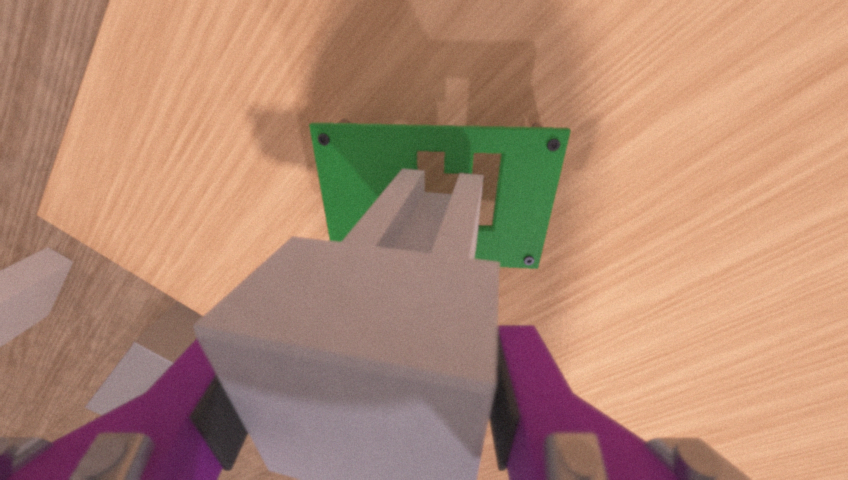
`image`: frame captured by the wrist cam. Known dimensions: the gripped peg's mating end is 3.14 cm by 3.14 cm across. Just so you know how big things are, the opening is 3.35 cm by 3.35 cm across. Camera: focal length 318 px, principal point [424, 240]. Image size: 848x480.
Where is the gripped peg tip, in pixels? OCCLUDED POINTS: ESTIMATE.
[440, 209]
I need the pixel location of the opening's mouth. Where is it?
[456, 192]
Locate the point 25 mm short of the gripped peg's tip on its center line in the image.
[428, 240]
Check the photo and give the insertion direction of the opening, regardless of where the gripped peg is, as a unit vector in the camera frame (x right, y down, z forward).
[0.08, -0.52, 0.85]
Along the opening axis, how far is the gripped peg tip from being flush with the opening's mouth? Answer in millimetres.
7.3 mm
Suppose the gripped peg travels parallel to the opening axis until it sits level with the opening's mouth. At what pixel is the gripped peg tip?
[441, 201]
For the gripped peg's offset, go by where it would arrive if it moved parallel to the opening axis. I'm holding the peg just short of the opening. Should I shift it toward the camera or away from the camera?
I should shift it toward the camera.
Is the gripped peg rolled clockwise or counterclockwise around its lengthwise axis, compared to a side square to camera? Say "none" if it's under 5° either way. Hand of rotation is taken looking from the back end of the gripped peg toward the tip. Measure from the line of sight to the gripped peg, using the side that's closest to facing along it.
counterclockwise
